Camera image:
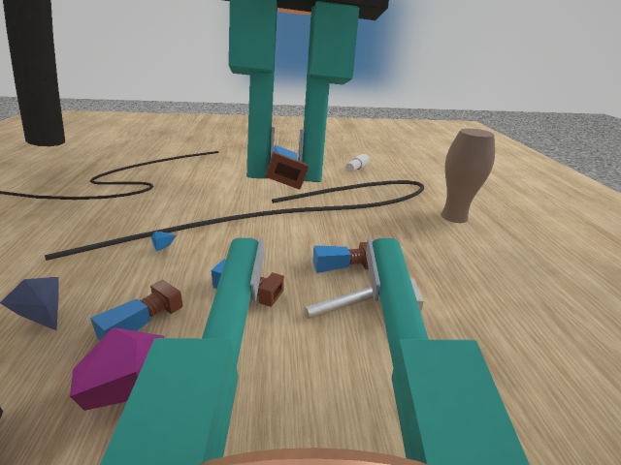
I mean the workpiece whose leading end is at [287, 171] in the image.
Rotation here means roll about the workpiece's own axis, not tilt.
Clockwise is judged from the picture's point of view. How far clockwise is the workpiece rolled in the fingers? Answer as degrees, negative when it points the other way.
17
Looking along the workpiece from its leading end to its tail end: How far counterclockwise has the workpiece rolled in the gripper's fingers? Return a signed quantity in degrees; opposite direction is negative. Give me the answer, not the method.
-17
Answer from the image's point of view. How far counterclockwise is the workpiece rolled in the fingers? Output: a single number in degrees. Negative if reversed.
-17
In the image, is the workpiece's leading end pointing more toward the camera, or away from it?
Toward
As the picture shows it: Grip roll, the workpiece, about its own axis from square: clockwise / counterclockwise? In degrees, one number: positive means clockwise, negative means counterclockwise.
17
